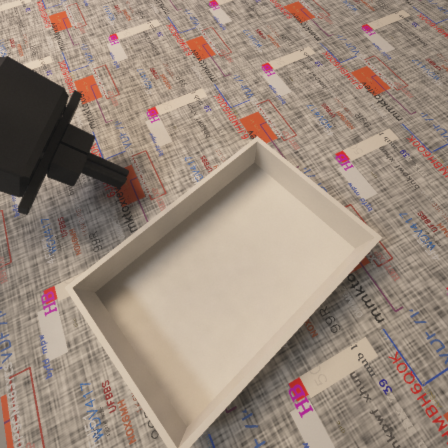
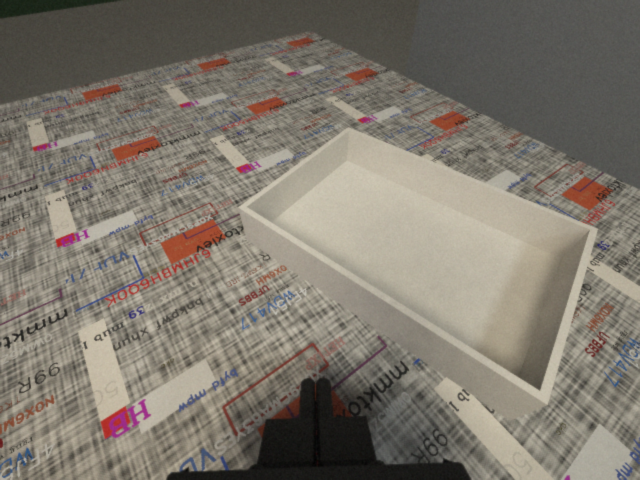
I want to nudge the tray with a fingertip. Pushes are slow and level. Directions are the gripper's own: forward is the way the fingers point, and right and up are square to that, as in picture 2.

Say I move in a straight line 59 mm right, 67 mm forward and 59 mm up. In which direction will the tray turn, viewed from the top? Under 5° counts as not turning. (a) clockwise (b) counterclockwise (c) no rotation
c
